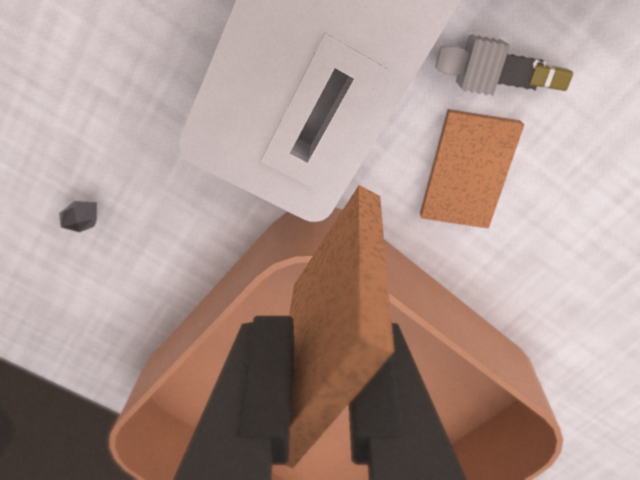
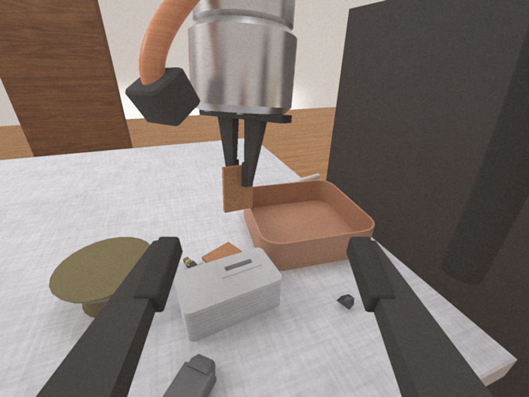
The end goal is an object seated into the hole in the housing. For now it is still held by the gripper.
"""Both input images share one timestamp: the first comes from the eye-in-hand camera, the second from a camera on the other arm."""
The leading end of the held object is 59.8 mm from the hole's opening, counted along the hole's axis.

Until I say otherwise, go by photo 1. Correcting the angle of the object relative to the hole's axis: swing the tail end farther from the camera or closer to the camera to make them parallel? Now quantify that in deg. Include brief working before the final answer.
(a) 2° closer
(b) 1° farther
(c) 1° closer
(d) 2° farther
Tip at (334, 242)
30 mm back along its center line: (327, 340)
If it were straight, that would be at (330, 334)
The difference has a component of 6.1 px farther from the camera
At about 4.94 px/mm, that's 6.1 / 4.94 = 1.2 mm
Its tail end leans asin(1.2 / 30) = 2° that way, so its tip points closer to the camera
So: a
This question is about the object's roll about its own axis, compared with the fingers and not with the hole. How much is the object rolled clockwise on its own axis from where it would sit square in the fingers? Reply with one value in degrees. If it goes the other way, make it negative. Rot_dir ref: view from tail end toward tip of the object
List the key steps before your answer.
Across its tip, its midline runs from (324, 237) to (344, 247)
Square in the fingers, that would run from (323, 241) to (346, 242)
So it's rolled about 28° clockwise
So: 28
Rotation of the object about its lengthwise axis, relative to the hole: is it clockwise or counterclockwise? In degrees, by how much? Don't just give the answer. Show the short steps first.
Across its tip, its midline runs from (324, 237) to (344, 247)
Matched to the hole, that would run from (324, 237) to (345, 247)
So it's rolled about 1° clockwise
So: 1° clockwise
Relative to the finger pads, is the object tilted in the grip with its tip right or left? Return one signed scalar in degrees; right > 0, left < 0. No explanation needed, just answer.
3
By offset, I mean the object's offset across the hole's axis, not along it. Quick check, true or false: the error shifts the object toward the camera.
False
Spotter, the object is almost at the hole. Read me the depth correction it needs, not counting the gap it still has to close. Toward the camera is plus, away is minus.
+8.8 mm
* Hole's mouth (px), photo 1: (320, 117)
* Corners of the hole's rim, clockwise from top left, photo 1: (334, 67), (354, 78), (307, 163), (289, 153)
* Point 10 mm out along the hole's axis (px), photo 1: (318, 127)
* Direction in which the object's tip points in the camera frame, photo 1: [0.06, -0.52, 0.85]
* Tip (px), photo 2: (238, 209)
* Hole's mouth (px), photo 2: (238, 264)
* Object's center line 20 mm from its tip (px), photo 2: (238, 190)
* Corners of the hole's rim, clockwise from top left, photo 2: (224, 267), (250, 258), (253, 262), (226, 271)
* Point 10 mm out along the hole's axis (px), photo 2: (238, 257)
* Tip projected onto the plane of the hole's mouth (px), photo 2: (240, 257)
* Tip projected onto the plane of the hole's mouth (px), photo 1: (339, 147)
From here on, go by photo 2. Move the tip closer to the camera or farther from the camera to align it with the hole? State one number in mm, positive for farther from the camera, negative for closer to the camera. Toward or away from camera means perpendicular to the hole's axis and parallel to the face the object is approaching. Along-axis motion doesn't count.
-10.9
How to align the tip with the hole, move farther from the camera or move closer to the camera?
Closer
